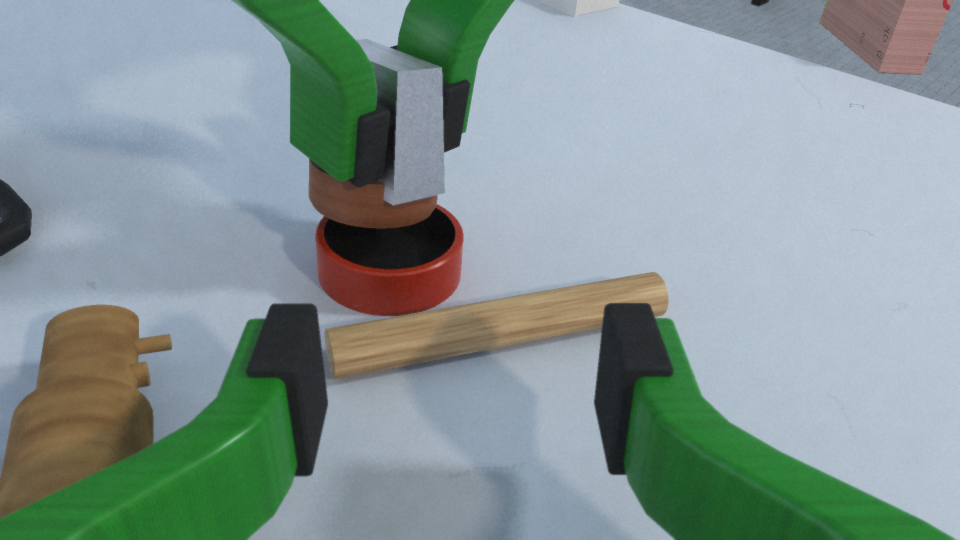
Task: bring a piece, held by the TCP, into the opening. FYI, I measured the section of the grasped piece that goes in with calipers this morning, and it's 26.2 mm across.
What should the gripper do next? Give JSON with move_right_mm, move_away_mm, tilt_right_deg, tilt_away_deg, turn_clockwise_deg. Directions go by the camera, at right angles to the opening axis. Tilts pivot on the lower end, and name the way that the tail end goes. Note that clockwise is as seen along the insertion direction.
{"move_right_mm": 3.5, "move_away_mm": -4.5, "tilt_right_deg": -3, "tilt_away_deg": -9, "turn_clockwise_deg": 0}
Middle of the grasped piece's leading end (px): [373, 202]
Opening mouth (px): [390, 230]
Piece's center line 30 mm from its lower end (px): [381, 56]
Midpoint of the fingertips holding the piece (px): [380, 144]
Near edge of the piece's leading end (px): [373, 228]
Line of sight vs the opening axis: 57°
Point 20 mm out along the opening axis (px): [390, 143]
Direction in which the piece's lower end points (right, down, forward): [-0.11, 0.88, 0.46]
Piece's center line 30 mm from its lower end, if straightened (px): [371, 63]
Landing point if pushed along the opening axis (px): [373, 218]
